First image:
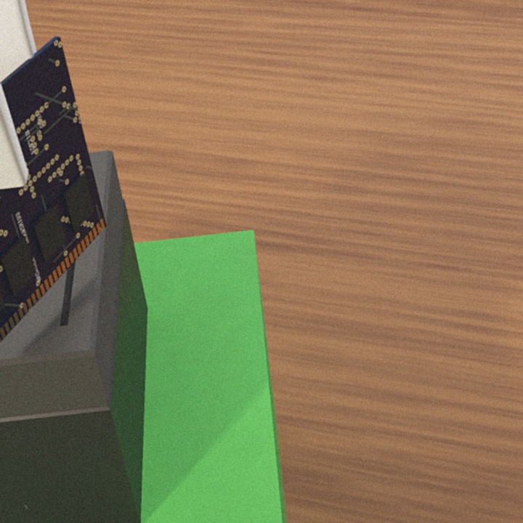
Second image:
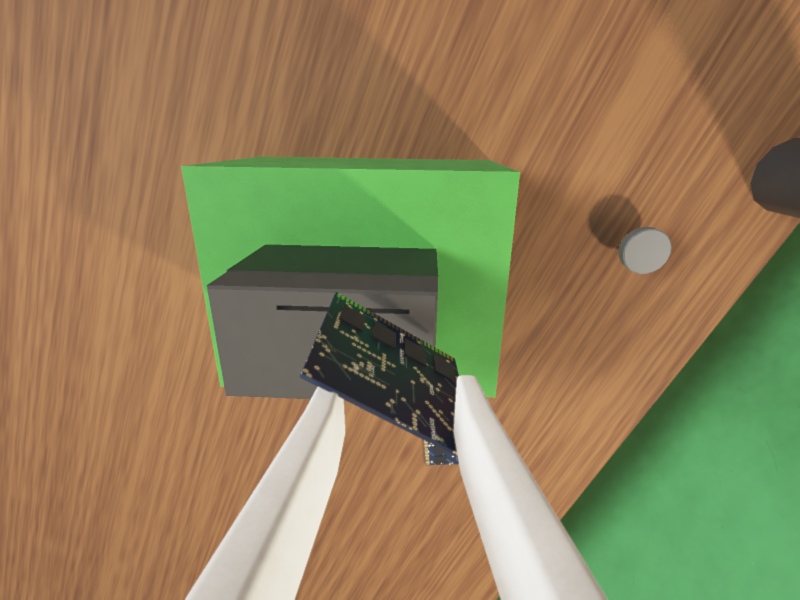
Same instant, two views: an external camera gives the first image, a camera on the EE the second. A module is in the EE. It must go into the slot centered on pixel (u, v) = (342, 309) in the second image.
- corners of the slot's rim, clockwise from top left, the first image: x=75, y=203, x=82, y=202, x=67, y=324, x=59, y=325
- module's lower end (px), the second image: x=396, y=327
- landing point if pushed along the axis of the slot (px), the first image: x=53, y=315
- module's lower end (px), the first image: x=45, y=290
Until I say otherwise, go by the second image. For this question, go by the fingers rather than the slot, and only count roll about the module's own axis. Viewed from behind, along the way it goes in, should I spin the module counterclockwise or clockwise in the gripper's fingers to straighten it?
counterclockwise
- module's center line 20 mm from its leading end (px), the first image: x=29, y=236
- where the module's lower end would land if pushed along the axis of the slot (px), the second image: x=398, y=318
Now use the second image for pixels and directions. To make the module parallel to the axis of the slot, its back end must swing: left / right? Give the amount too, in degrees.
3 deg left
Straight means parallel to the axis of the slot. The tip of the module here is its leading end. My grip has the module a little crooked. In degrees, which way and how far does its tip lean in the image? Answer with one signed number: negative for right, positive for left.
3°
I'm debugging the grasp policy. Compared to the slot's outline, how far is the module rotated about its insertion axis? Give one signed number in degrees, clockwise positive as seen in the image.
31°
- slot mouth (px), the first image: x=72, y=259
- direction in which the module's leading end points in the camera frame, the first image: [0.08, 0.73, 0.67]
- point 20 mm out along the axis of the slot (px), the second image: x=333, y=328
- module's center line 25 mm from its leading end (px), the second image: x=395, y=355
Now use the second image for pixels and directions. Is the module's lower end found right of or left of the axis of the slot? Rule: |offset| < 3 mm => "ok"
right
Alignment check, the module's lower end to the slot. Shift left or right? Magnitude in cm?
2.49 cm left
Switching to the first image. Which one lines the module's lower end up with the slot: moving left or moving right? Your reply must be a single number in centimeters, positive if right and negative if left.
0.96
